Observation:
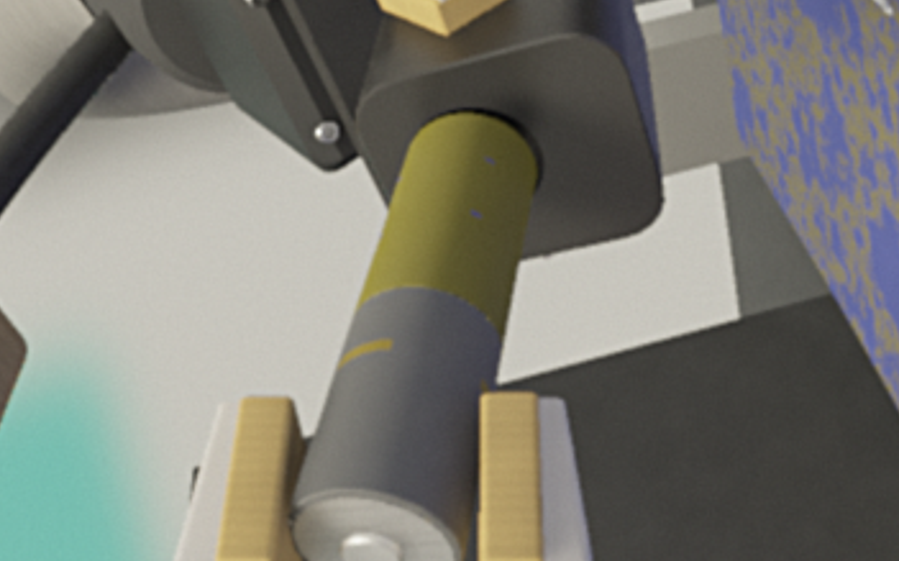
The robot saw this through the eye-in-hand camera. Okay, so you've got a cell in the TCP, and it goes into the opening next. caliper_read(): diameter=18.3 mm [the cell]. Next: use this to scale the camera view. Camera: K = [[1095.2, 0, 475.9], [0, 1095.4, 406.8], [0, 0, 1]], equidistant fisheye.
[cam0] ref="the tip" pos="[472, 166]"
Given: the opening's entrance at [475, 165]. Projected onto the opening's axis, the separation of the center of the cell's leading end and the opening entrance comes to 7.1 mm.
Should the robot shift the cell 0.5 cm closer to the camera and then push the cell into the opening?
No. That move goes the wrong way. Swing the cell's tail end 5° right, pivoting on its tip. Move the cell 0.5 cm farther from the camera. Then guide it straight in.
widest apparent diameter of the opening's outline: 137 px
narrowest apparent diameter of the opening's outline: 111 px
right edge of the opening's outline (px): [543, 172]
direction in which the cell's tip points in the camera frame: [0.15, -0.74, 0.66]
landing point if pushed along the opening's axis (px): [475, 139]
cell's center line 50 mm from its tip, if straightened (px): [442, 436]
